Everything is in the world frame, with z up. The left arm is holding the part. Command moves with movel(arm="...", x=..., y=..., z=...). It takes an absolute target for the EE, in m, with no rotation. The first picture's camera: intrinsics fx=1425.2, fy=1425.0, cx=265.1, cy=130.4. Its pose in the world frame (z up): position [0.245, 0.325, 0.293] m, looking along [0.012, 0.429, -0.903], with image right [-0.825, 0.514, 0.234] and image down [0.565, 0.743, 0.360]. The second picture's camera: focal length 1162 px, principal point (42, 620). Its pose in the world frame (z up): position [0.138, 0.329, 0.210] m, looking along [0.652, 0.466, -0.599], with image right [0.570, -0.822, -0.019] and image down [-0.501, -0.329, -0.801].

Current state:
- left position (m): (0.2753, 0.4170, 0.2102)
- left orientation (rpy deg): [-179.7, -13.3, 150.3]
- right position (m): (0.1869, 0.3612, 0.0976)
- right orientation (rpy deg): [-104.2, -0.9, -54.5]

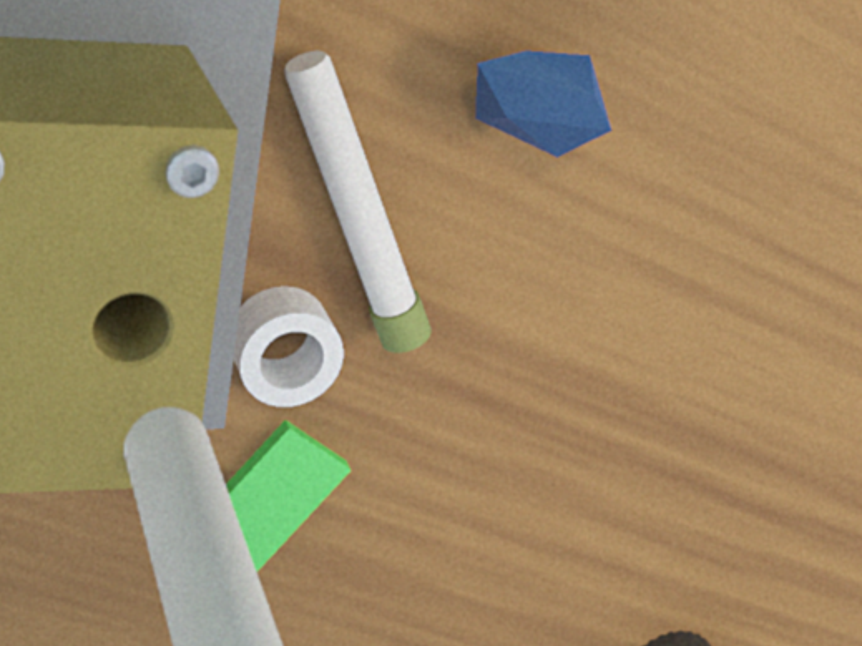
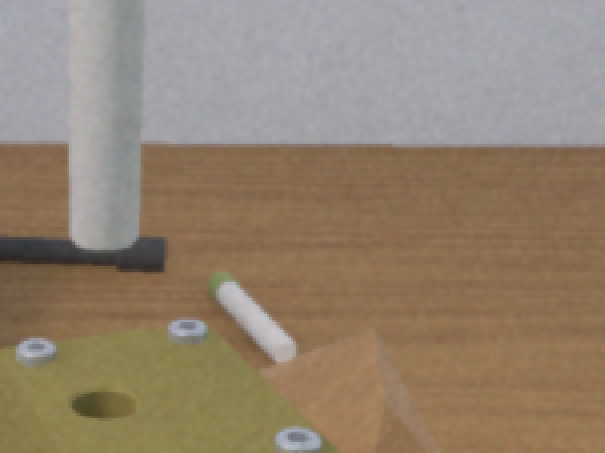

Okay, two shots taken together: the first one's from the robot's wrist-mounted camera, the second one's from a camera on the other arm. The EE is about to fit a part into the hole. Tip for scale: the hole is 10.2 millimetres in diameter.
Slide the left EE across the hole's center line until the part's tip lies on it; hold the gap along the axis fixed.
movel(arm="left", x=0.2749, y=0.4164, z=0.2102)
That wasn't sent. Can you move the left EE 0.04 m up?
movel(arm="left", x=0.2753, y=0.4170, z=0.2502)
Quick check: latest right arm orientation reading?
[-104.2, -0.9, -54.5]
